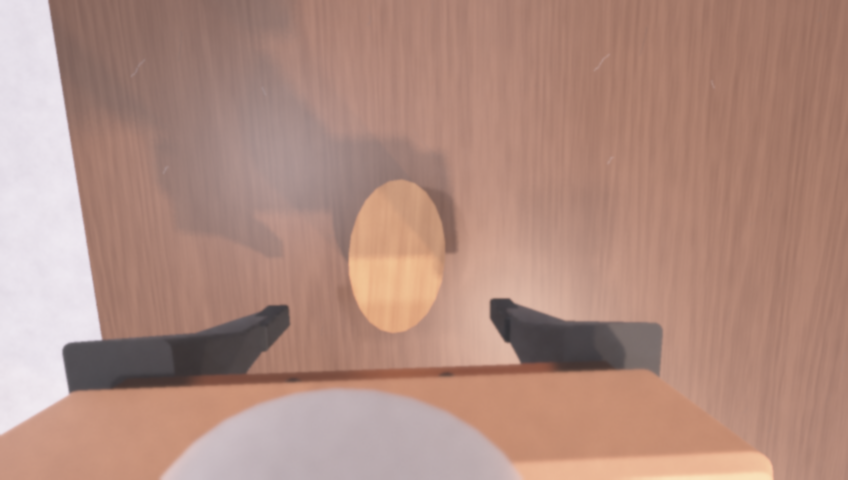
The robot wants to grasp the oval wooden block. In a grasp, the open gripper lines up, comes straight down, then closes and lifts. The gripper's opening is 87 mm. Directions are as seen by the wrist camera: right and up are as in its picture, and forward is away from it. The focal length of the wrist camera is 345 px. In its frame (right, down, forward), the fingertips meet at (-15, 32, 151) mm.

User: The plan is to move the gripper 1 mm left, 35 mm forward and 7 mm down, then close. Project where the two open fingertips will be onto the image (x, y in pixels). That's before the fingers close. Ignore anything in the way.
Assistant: (313, 313) and (474, 308)

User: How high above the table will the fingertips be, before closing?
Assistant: 16 mm

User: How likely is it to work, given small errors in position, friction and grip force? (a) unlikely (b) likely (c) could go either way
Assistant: a

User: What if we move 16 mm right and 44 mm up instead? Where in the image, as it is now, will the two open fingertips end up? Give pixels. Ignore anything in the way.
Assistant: (328, 213) and (526, 208)

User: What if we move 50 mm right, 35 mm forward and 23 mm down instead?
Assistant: (409, 343) and (569, 337)
